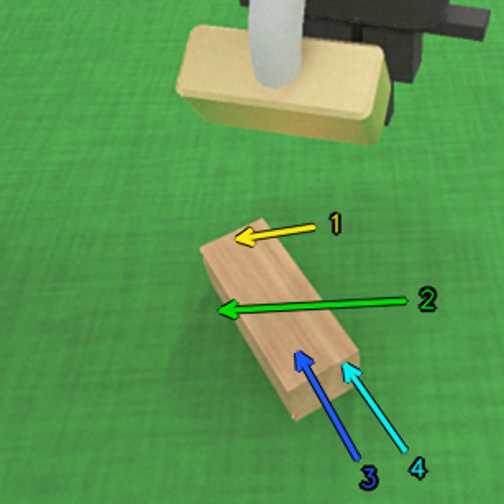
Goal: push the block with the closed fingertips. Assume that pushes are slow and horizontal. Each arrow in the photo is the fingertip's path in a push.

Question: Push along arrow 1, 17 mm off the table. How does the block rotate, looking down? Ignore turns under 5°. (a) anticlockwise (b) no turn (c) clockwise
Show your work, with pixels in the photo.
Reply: The push goes from (313, 227) to (238, 238).
In the photo, it goes mostly left.
The center of mass is at (277, 313). Projected to the push's height, it's at (276, 306).
The push's line passes above the center of mass.
Pushing left, above the center of mass, turns it counterclockwise.
Answer: a
